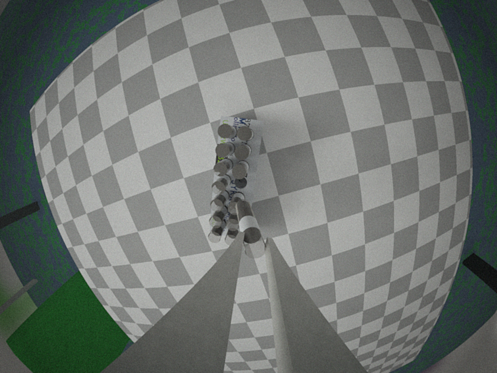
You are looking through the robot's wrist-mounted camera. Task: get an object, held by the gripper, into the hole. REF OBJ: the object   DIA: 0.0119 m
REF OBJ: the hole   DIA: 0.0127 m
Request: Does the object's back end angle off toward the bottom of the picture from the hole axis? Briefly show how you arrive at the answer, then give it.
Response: Tip at (242, 205)
50 mm back along its center line: (253, 241)
If it were straight, that would be at (234, 234)
The difference has a component of 7.3 px toward the bottom of the picture
At about 1.54 px/mm, that's 7.3 / 1.54 = 4.7 mm
Its back end leans asin(4.7 / 50) = 5° that way, so its tip points toward the top of the picture
=> Yes
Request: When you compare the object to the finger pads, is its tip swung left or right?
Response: Left
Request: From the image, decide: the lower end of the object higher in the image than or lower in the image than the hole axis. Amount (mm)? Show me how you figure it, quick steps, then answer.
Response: Tip at (242, 205), hole at (240, 182)
Gap along the axis ≈ 43.7 mm
Pushed straight in, it lands at (246, 191)
Its miss has a component of 8.9 px toward the bottom of the picture
Scale that way ≈ 0.97 px/mm
Offset = 8.9 / 0.97 = 9.2 mm
=> Lower, 9.2 mm
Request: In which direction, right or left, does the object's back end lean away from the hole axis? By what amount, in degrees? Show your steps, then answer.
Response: Tip at (242, 205)
50 mm back along its center line: (253, 241)
If it were straight, that would be at (234, 234)
The difference has a component of 18.1 px right
At about 1.76 px/mm, that's 18.1 / 1.76 = 10.3 mm
Its back end leans asin(10.3 / 50) = 12° that way, so its tip points left
=> Right, 12 degrees
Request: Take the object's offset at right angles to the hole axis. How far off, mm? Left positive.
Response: -6.0 mm
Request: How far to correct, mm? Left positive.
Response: 6.0 mm
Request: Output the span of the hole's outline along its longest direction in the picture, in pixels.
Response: 13 px
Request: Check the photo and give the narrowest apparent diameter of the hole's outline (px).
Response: 12 px
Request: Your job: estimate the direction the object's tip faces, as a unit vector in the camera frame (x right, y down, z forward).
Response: [-0.16, -0.34, 0.92]
